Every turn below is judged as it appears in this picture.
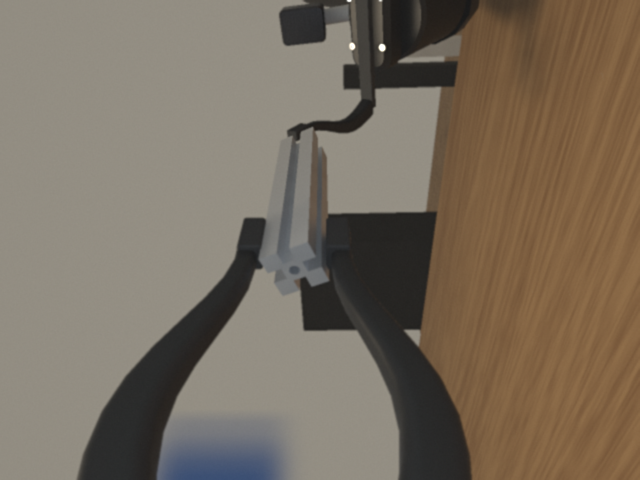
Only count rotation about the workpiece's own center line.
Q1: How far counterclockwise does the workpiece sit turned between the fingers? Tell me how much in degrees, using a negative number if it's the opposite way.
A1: 23
